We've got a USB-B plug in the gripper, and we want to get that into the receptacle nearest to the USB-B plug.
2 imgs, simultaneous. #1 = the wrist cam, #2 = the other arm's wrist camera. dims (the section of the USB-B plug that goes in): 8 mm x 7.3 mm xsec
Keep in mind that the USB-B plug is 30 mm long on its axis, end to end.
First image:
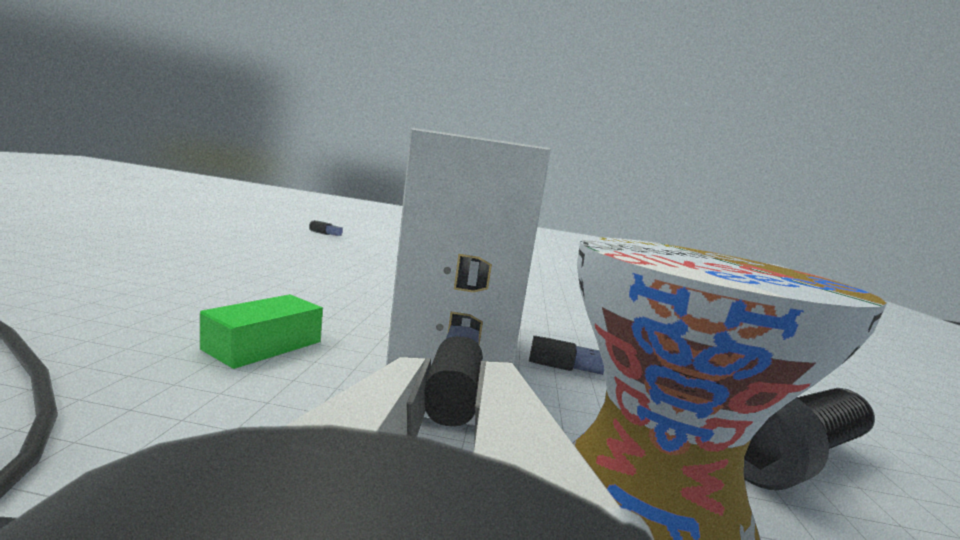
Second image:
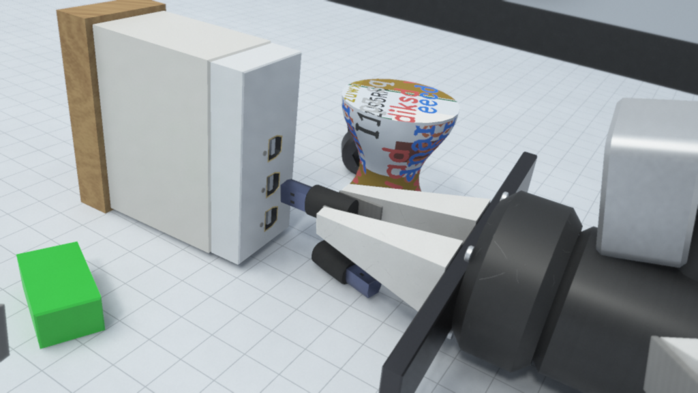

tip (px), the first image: (464, 340)
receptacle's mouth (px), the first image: (464, 330)
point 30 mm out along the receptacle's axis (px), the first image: (451, 382)
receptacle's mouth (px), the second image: (273, 183)
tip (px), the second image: (285, 188)
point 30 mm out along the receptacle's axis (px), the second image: (339, 209)
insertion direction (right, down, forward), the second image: [-0.87, -0.33, 0.37]
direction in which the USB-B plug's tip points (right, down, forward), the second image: [-0.87, -0.33, 0.37]
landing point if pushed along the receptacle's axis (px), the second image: (273, 184)
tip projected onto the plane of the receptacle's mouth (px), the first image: (466, 333)
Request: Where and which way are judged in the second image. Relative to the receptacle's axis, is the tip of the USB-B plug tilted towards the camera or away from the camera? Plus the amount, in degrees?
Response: 0°
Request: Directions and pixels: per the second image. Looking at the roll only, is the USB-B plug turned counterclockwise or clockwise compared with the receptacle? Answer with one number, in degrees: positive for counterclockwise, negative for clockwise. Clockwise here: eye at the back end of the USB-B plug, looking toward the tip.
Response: 7
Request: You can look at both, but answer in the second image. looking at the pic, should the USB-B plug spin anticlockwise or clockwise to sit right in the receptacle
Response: clockwise
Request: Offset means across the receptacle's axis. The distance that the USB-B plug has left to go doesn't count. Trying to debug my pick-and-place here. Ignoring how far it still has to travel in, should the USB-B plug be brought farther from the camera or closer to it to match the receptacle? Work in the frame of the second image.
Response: Closer
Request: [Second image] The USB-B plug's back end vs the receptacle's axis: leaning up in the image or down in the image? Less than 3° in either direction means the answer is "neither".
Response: neither
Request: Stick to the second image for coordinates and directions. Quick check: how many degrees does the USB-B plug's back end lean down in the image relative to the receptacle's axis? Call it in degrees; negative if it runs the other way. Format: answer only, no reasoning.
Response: 0
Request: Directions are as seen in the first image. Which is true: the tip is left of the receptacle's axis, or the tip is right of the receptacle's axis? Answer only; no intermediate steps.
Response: right
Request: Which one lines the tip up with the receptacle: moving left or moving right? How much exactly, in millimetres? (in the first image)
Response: left, 0.6 mm
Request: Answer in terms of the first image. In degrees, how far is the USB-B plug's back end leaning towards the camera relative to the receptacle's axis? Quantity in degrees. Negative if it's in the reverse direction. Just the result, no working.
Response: 0
